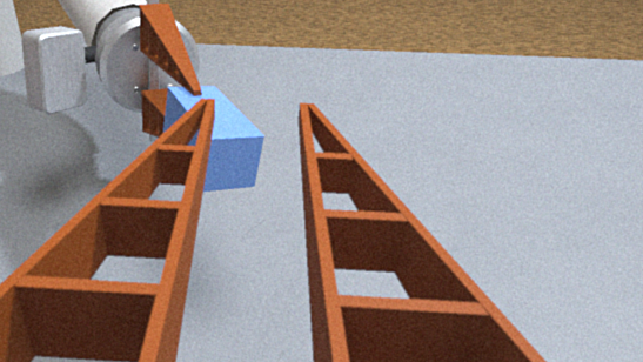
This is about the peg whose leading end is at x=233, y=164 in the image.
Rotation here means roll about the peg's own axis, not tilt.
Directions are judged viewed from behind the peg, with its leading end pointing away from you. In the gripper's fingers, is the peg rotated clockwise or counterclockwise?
counterclockwise
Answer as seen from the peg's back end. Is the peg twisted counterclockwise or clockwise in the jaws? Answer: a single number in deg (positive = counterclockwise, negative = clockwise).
5
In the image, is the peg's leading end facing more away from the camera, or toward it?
toward
